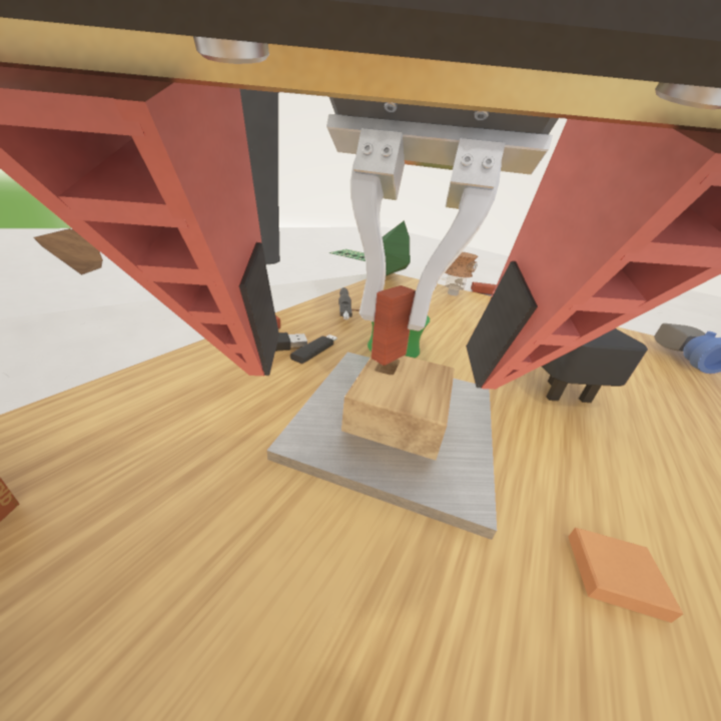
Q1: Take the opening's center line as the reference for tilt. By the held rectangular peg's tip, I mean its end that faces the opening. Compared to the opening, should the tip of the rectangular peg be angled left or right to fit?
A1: Left.
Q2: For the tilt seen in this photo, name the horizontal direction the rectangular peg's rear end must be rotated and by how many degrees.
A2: Right, 2°
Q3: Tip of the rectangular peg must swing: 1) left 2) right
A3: 1
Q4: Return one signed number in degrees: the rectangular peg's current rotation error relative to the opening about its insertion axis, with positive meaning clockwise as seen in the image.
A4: 28
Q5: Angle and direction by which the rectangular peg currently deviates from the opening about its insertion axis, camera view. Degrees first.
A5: 28° clockwise
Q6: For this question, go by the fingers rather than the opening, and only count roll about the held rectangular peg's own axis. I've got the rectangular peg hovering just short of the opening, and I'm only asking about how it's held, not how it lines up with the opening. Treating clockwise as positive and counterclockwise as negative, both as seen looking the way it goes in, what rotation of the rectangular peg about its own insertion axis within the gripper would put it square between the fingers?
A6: -32°
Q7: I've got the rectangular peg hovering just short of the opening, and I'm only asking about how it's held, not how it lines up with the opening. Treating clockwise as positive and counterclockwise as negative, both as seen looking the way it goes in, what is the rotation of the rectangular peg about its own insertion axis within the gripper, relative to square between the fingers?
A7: 32°
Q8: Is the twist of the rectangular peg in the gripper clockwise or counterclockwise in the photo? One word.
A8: clockwise
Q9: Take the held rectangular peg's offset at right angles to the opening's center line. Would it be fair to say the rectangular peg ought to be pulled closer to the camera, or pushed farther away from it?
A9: pushed
